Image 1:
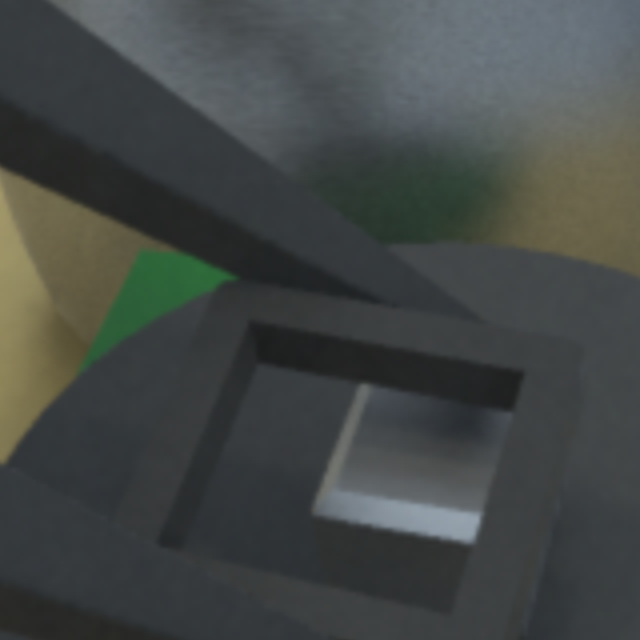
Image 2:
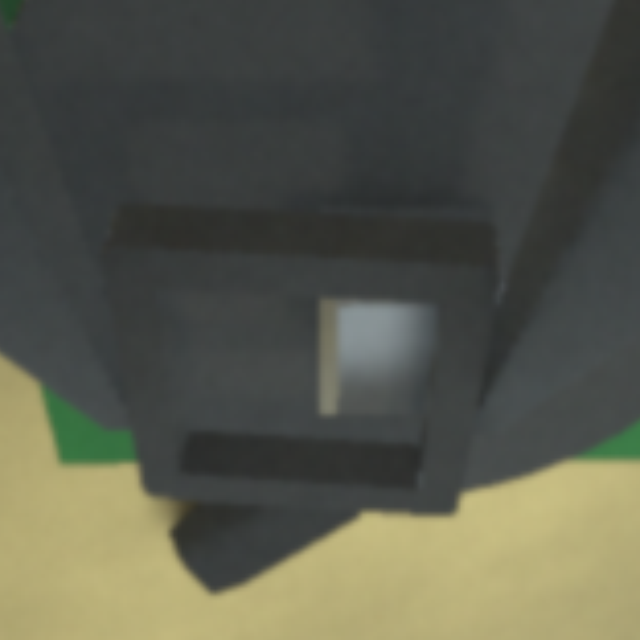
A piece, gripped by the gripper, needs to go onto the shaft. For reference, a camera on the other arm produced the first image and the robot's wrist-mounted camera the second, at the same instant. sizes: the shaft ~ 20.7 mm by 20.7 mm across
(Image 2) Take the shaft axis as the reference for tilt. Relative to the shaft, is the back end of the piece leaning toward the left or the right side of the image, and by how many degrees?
Toward the left side, 5 degrees

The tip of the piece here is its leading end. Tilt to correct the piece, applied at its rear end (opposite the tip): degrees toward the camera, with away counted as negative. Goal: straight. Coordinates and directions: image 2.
3°

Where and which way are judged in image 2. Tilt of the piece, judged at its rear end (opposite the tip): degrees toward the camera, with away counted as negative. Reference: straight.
-3°

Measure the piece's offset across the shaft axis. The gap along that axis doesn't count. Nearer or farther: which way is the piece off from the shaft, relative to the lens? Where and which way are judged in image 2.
Nearer

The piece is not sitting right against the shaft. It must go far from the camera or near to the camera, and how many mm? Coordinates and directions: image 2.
Far from the camera, by 5.7 mm.

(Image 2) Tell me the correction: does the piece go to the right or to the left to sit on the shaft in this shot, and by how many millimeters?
To the right, 12.0 millimeters

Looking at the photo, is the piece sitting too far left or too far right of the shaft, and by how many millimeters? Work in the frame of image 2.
Too far left, 12.0 mm

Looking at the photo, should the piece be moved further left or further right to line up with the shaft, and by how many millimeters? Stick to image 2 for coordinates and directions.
Further right, 12.0 mm
